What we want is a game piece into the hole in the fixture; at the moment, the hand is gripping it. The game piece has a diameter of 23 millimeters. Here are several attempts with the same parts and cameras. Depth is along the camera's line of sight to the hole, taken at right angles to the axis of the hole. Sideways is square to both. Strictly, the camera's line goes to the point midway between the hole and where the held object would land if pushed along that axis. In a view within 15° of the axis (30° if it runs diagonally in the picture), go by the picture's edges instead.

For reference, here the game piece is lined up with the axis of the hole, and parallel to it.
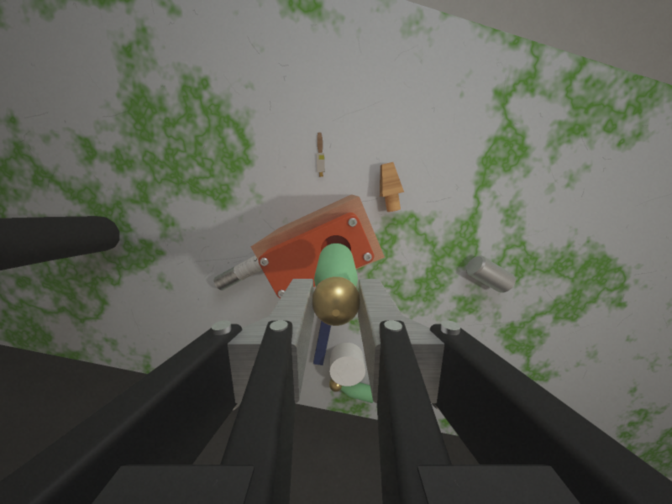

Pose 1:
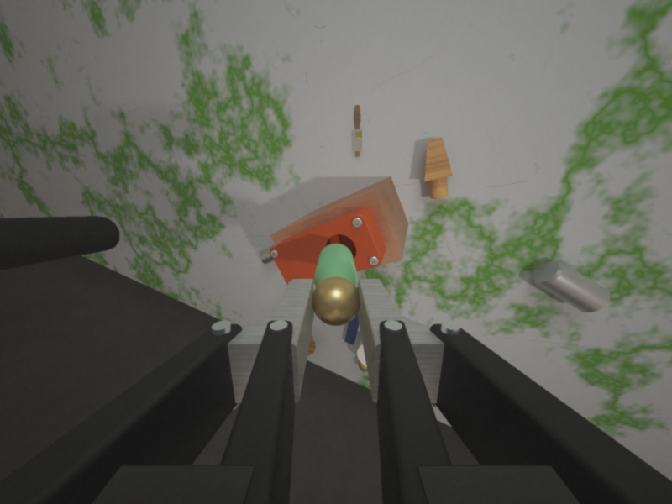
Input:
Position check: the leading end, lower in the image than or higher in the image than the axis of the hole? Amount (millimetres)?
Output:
Lower, 0.5 mm
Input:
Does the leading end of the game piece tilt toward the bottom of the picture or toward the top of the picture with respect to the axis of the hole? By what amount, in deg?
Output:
Down, 9 degrees
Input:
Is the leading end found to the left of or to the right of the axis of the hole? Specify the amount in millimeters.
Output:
Right, 2.0 mm
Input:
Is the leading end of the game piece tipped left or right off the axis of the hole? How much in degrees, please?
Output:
Left, 18 degrees
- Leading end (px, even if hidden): (336, 259)

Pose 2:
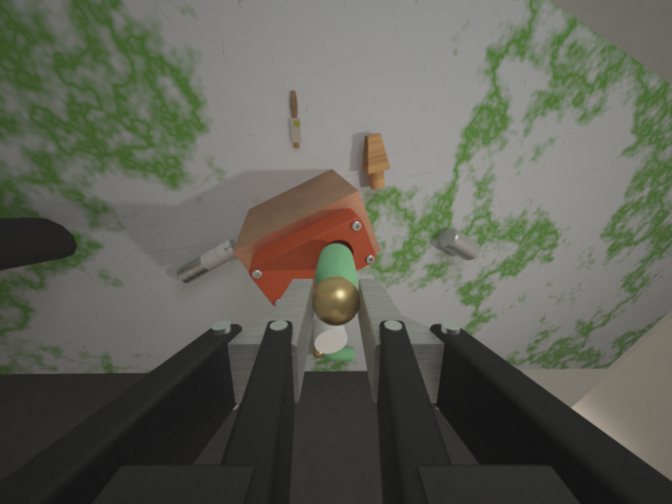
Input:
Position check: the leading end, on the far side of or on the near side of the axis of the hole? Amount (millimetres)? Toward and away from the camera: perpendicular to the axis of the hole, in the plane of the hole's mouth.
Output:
Near side, 3.0 mm
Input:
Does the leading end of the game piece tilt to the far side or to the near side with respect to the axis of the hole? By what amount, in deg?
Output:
Far side, 17 degrees
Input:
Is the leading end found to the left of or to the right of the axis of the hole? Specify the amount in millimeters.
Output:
Left, 2.3 mm
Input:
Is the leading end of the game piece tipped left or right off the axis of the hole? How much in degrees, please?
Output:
Right, 6 degrees
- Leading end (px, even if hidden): (336, 259)

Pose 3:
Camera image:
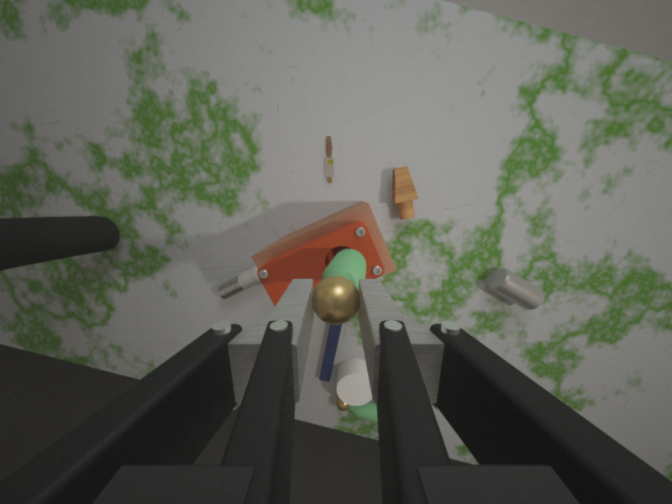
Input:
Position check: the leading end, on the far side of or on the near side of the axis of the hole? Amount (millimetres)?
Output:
Near side, 0.3 mm
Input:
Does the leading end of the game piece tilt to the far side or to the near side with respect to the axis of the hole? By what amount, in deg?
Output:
Far side, 2 degrees
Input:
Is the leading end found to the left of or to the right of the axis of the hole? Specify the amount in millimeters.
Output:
Right, 5.2 mm
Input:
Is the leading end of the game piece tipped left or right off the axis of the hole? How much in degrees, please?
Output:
Right, 6 degrees
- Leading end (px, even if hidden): (349, 265)

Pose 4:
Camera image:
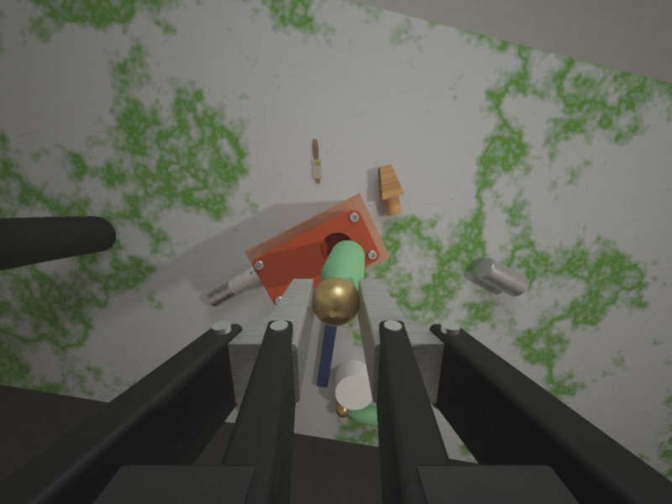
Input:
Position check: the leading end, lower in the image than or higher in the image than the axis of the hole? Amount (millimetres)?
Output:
Lower, 3.4 mm
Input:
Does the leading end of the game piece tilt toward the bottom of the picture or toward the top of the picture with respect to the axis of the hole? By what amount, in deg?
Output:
Up, 8 degrees
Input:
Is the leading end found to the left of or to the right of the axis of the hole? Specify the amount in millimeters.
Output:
Right, 6.6 mm
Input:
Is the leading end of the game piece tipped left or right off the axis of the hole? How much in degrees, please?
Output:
Right, 8 degrees
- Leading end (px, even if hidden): (347, 256)

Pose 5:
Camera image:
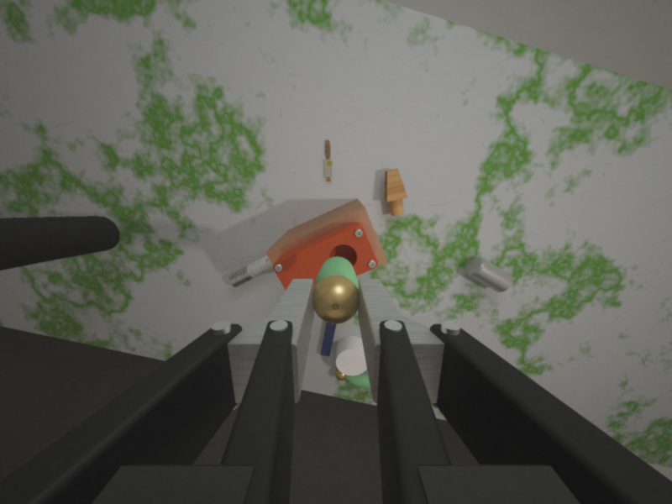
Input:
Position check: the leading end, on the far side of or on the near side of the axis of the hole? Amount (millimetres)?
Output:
Near side, 3.7 mm
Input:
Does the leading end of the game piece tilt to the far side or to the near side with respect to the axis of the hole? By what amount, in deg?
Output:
Far side, 12 degrees
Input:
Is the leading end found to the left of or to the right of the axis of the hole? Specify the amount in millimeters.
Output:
Left, 4.6 mm
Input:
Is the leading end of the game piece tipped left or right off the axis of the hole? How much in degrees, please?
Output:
0 degrees
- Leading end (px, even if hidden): (337, 273)

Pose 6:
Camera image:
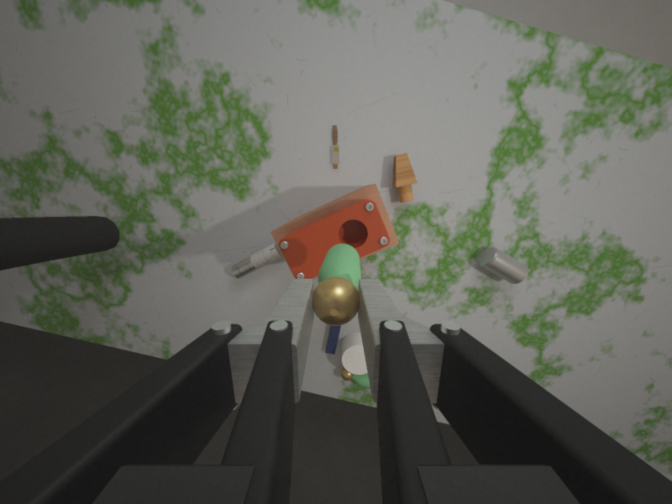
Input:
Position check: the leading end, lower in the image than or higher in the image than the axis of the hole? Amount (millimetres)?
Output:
Lower, 10.9 mm
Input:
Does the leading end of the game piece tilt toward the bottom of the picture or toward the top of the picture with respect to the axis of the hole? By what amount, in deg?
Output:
0 degrees
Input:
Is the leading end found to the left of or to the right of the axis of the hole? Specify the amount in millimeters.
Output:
Left, 8.5 mm
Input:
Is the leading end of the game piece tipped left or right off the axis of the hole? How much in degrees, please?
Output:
Right, 2 degrees
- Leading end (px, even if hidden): (342, 260)

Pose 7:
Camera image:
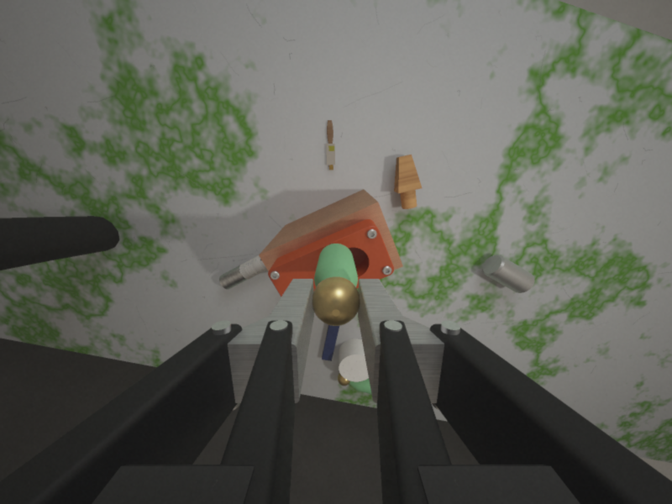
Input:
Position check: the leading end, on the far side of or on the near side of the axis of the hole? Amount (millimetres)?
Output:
Near side, 7.1 mm
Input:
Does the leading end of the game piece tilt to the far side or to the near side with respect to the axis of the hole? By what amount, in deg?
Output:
Far side, 5 degrees
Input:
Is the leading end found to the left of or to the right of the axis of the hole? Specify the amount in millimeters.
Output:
Left, 11.5 mm
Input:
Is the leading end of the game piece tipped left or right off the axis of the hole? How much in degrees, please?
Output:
Left, 1 degree
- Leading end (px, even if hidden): (336, 259)
